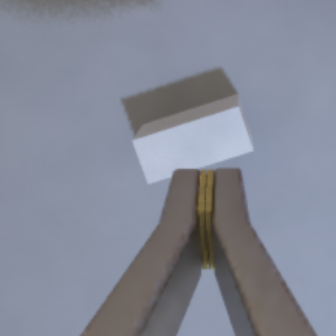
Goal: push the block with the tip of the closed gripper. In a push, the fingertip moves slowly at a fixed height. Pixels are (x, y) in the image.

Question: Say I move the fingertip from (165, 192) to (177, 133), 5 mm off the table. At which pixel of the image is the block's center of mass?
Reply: (195, 137)

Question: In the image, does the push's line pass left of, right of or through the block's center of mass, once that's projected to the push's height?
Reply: Left of it

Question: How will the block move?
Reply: It slides, and turns clockwise by about 40° (seen from above).
